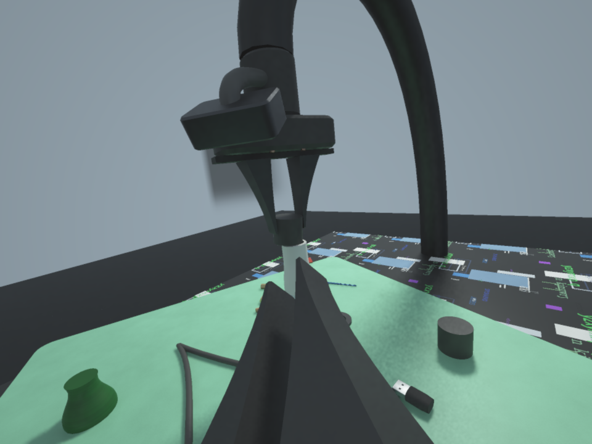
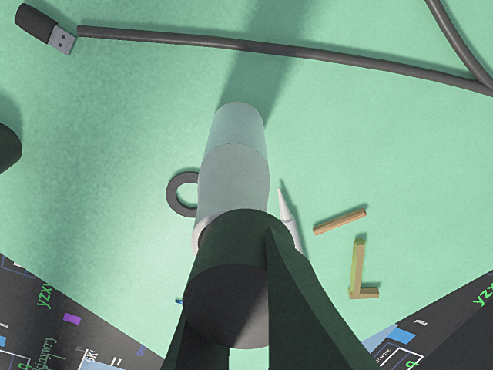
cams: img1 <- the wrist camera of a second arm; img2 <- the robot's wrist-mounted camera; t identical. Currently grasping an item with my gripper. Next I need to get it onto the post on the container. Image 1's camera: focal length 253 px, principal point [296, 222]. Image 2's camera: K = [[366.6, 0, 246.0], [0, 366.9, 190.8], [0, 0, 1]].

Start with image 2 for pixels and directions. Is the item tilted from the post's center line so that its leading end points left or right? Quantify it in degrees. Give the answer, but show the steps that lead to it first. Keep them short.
Leading end at [248, 248]
20 mm back along its center line: [242, 288]
If it were straight, that would be at [248, 289]
The difference has a component of 6.2 px left
At about 3.37 px/mm, that's 6.2 / 3.37 = 1.8 mm
Its tail end leans asin(1.8 / 20) = 5° that way, so its leading end points right
Answer: right, 5°

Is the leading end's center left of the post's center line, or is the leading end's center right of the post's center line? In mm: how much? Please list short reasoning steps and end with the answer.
Leading end at [248, 248], post at [229, 245]
Gap along the axis ≈ 1.6 mm
Pushed straight on, it lands at [248, 245]
Its miss has a component of 18.2 px right
Scale that way ≈ 2.87 px/mm
Offset = 18.2 / 2.87 = 6.3 mm
Answer: right, 6.3 mm

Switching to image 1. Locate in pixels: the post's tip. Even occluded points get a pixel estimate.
[293, 242]

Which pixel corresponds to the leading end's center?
[288, 241]

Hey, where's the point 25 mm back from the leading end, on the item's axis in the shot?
[287, 219]

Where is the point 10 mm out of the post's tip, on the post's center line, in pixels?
[292, 233]

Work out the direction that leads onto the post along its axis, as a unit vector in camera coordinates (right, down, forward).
[0.11, 0.97, 0.20]

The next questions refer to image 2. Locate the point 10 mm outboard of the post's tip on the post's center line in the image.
[228, 263]

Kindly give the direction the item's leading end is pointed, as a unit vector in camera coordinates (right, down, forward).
[0.09, -0.47, 0.88]

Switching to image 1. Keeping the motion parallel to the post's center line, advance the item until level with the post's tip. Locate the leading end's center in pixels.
[288, 242]

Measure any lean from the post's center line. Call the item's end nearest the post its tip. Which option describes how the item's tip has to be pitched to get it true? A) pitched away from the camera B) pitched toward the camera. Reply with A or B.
B
